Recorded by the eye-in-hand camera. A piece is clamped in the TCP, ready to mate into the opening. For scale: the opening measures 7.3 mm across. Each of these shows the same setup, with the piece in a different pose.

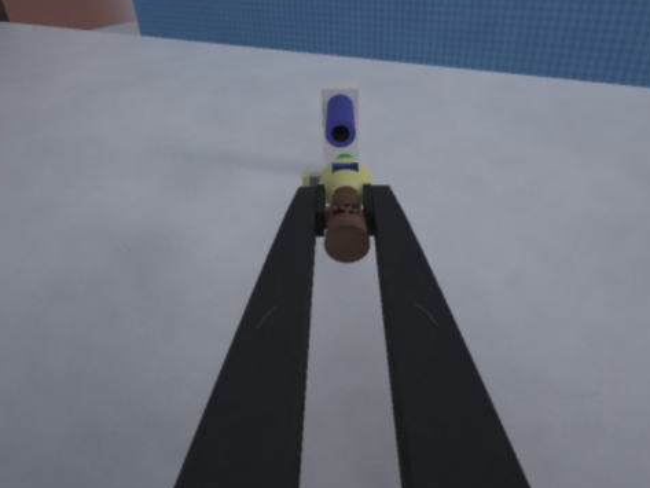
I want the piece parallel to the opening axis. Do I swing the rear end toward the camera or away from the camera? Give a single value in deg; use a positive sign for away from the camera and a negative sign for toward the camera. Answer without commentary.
0.0
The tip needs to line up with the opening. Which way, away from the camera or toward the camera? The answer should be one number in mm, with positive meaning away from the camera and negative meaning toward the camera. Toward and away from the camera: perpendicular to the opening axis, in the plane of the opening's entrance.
0.2
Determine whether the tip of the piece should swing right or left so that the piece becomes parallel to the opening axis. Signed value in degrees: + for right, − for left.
0.0
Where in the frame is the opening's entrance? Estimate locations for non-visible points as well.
(340, 133)
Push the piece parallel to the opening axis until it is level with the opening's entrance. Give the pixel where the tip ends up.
(344, 133)

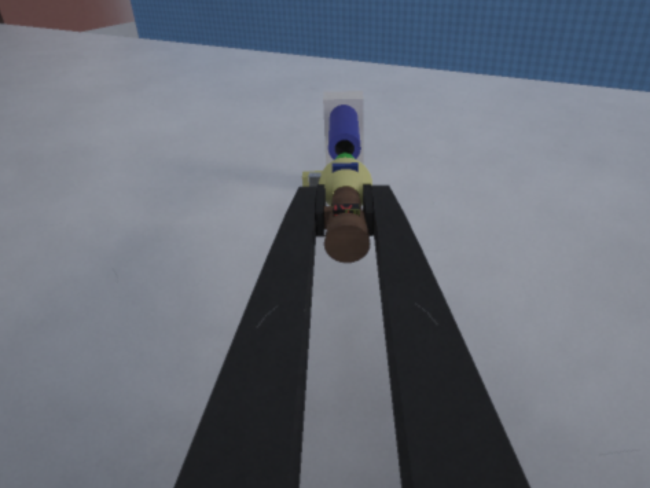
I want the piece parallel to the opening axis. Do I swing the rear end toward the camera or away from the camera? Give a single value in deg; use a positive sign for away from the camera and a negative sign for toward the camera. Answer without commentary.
0.0
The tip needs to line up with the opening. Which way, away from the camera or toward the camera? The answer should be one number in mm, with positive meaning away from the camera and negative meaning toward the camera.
0.0
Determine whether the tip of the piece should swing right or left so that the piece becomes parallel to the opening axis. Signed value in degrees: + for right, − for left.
0.0
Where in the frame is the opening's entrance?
(344, 148)
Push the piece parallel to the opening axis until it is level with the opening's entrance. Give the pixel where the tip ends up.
(344, 148)

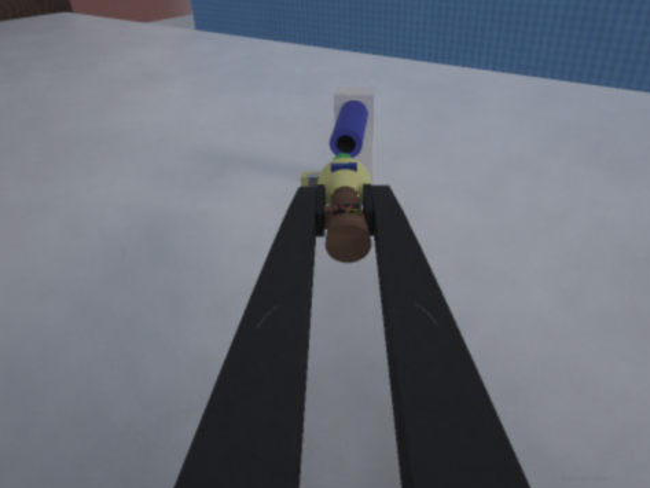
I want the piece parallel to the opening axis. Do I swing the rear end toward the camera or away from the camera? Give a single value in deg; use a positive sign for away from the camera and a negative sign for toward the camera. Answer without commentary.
2.5
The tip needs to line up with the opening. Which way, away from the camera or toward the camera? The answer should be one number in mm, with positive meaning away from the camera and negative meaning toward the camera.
-1.3
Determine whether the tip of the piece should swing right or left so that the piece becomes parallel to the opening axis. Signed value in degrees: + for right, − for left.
8.1
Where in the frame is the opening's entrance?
(345, 144)
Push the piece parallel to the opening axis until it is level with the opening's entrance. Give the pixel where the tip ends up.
(346, 147)

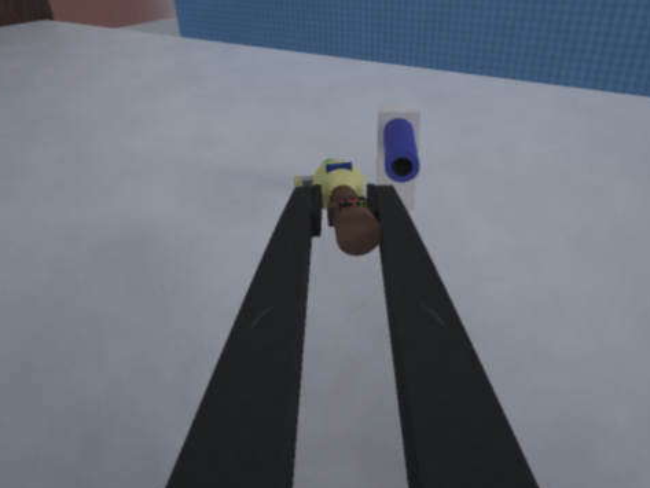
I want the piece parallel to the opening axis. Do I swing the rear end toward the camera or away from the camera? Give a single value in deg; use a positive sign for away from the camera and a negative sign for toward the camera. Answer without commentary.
5.9
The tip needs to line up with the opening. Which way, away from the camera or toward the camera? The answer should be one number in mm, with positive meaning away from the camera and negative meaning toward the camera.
-0.6
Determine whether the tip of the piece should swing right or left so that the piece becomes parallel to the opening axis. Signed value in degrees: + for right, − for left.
13.9
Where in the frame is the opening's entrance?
(402, 167)
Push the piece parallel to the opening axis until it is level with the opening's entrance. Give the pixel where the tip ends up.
(330, 165)

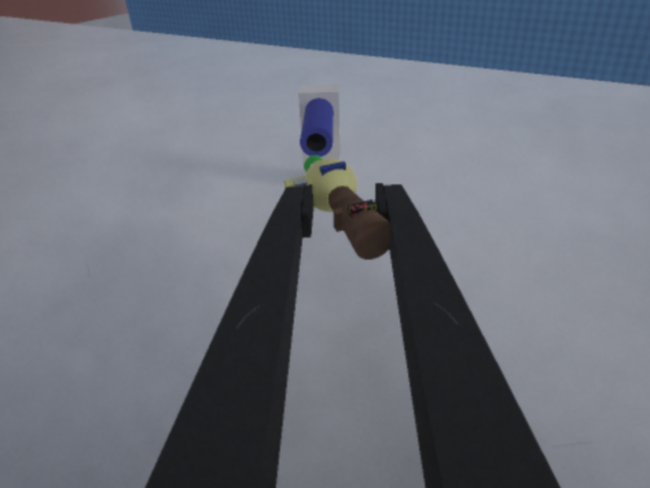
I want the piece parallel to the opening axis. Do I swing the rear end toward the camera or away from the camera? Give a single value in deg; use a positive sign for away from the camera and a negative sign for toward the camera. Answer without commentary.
3.4
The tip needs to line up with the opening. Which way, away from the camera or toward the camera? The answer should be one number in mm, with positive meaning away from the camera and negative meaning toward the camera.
-1.8
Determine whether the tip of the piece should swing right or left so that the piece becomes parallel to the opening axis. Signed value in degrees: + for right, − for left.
22.1
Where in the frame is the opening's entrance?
(316, 142)
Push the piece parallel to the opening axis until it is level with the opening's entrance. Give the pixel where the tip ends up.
(315, 147)

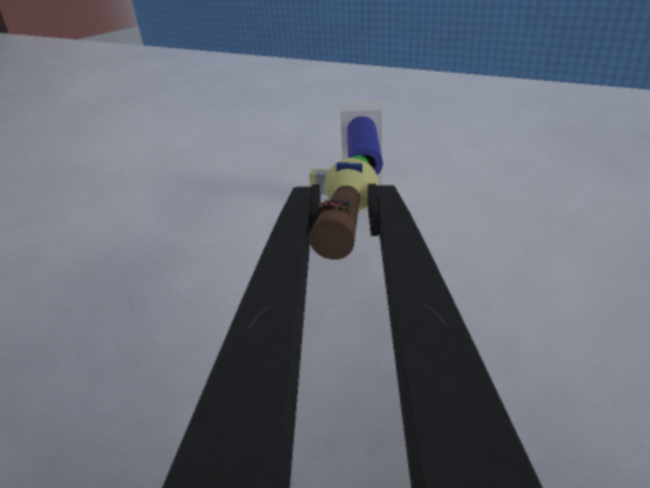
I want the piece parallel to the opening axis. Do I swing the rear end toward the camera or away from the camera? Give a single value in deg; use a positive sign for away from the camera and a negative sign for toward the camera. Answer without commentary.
3.3
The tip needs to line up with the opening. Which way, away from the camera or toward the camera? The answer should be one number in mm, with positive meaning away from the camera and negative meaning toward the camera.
0.9
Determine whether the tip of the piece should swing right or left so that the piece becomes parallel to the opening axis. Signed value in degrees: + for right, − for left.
-10.4
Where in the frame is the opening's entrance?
(365, 164)
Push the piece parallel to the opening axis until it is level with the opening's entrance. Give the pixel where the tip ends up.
(358, 162)

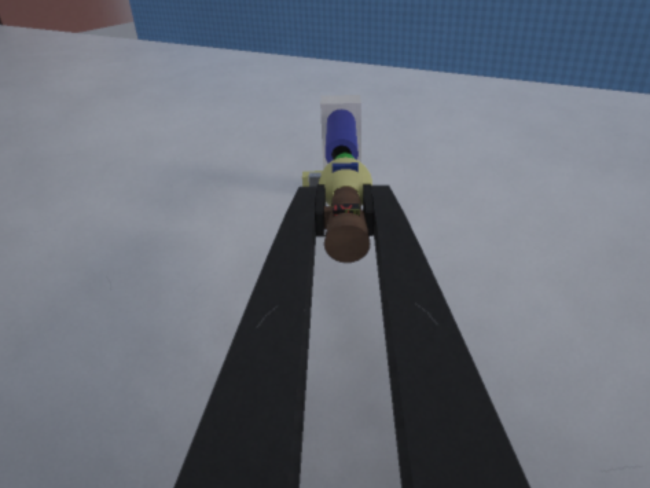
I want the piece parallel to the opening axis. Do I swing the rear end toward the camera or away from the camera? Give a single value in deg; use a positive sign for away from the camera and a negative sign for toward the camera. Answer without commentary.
0.0
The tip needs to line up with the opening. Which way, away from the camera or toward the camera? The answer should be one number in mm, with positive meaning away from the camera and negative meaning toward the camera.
0.8
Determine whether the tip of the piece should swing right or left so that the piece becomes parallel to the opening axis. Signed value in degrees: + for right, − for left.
0.0
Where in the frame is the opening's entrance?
(341, 154)
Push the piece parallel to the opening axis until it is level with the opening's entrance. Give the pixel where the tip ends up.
(344, 152)

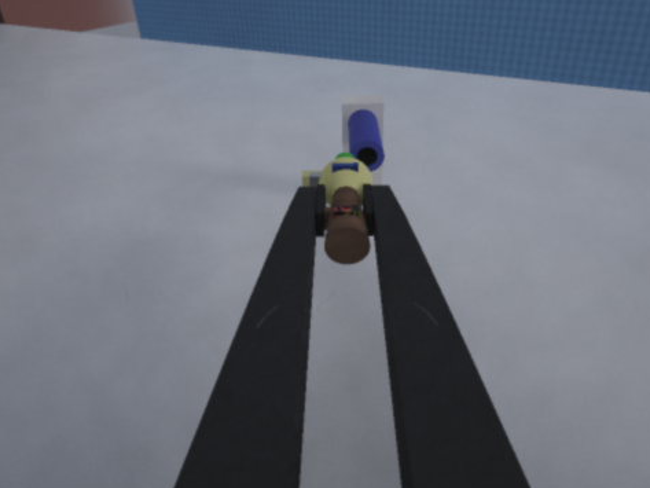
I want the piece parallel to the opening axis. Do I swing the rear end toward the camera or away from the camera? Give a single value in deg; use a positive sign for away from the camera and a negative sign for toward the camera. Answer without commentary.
-1.3
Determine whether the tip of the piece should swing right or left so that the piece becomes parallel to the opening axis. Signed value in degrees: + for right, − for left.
-0.1
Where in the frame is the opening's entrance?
(367, 156)
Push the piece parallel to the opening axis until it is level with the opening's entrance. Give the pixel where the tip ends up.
(344, 158)
